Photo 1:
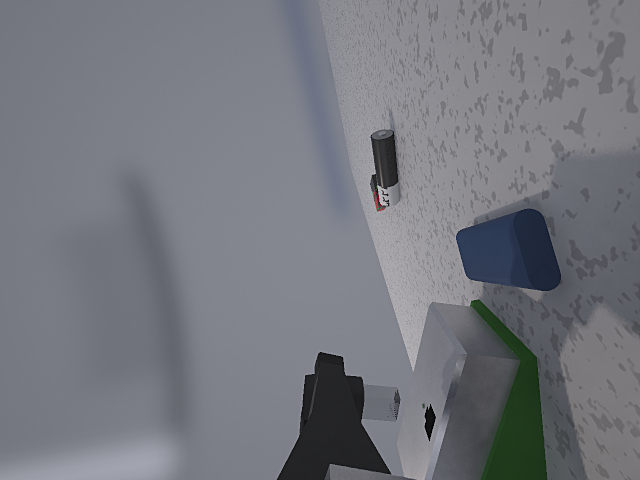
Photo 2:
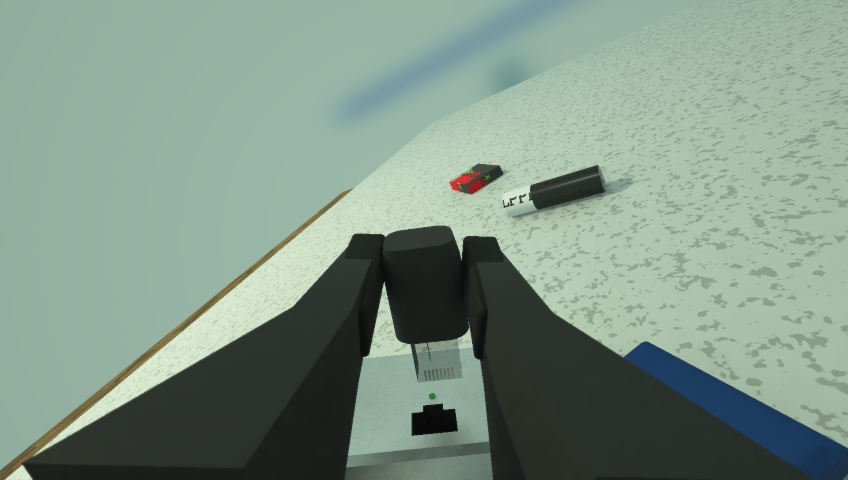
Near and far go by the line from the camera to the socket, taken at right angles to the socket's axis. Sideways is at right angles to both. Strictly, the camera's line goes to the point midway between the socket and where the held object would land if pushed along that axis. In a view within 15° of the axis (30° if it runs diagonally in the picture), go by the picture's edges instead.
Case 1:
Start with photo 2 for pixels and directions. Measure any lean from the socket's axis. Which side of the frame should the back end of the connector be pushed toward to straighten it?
Right
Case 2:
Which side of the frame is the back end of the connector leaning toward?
Left
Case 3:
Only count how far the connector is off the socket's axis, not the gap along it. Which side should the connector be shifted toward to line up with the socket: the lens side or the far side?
the lens side
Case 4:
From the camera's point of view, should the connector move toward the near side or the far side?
Toward the near side.
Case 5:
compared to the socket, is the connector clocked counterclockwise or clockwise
clockwise
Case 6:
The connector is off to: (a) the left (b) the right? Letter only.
b
